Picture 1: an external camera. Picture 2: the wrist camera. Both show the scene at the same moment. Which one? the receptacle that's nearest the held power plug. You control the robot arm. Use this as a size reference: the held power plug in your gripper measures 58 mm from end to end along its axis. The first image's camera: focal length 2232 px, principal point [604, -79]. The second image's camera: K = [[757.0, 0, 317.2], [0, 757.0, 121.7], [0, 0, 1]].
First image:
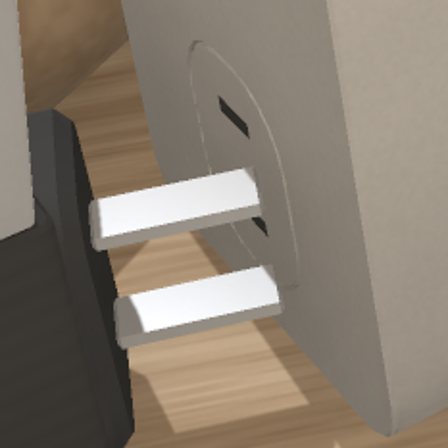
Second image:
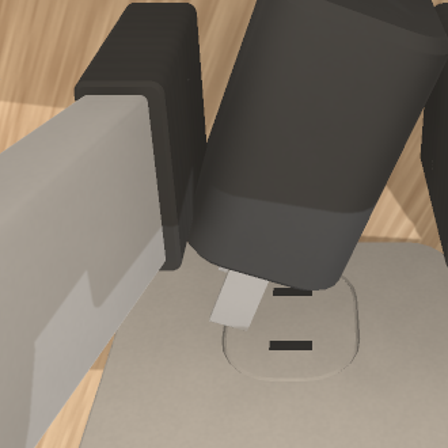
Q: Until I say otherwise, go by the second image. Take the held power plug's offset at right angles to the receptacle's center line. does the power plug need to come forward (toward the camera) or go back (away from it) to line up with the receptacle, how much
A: forward, 3 mm
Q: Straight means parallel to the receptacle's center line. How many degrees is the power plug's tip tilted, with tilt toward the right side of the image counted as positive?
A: -20°
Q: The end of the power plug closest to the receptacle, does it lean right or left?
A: It leans left.
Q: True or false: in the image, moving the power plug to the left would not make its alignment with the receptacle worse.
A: False
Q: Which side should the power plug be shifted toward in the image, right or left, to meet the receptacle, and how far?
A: Right, 10 mm
